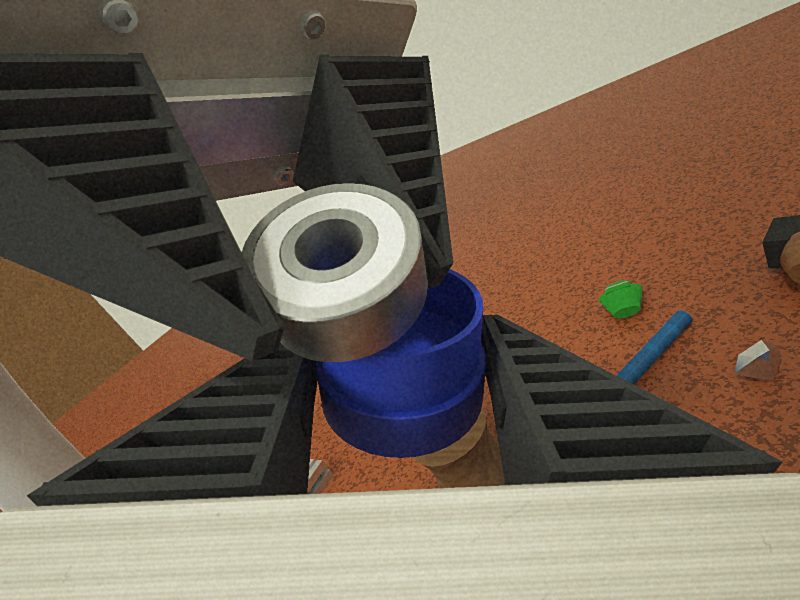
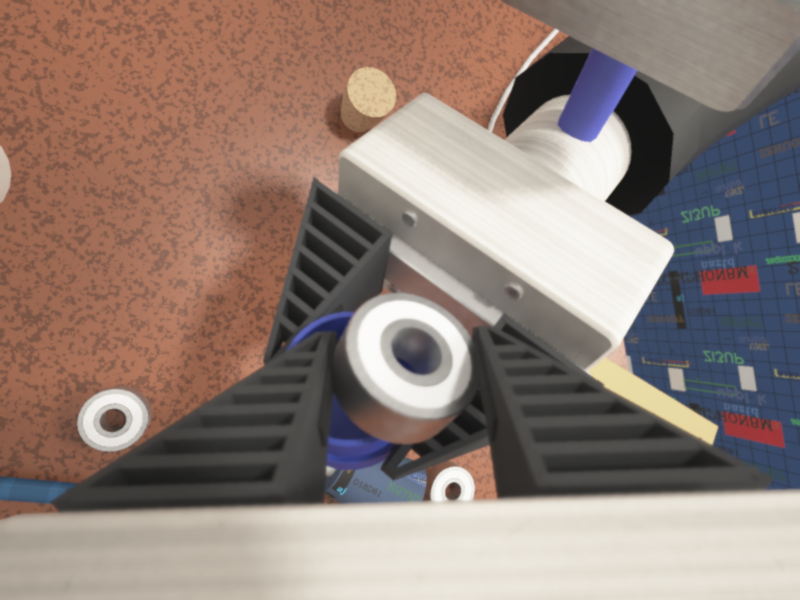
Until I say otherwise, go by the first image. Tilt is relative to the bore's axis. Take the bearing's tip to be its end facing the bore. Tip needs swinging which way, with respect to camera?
Toward the camera.

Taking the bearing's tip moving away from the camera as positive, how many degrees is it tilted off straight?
19°

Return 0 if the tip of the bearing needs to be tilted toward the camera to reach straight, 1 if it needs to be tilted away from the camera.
0

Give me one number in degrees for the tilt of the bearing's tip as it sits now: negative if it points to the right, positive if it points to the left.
-8°

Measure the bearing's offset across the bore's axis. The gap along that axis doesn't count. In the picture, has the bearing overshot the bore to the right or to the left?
It has overshot to the left.

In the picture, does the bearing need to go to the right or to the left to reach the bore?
It needs to go to the right.

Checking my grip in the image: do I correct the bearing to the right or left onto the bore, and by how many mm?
Right, 9.5 mm

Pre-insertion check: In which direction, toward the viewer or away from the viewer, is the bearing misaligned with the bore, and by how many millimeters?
Toward the viewer, 3.5 mm
